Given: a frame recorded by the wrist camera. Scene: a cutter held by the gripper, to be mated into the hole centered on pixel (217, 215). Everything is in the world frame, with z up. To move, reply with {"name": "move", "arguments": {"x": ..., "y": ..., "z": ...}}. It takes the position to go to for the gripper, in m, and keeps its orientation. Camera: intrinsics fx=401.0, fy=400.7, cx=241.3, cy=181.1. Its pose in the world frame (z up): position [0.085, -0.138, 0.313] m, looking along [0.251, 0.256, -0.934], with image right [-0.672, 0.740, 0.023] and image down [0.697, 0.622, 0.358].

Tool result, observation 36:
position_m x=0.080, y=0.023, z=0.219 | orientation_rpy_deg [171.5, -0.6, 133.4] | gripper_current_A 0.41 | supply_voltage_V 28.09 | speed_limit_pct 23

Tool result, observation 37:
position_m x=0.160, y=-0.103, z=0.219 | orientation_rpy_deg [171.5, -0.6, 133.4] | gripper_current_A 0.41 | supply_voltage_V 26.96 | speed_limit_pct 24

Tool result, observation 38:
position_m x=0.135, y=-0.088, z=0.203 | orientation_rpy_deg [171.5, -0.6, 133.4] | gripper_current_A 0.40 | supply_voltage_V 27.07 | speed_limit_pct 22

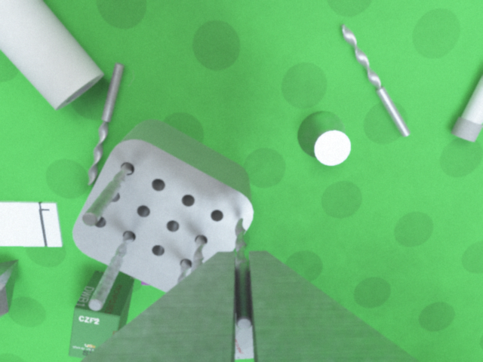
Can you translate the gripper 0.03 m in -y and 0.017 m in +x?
{"name": "move", "arguments": {"x": 0.152, "y": -0.118, "z": 0.203}}
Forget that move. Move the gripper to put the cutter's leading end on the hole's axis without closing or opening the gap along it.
{"name": "move", "arguments": {"x": 0.140, "y": -0.096, "z": 0.203}}
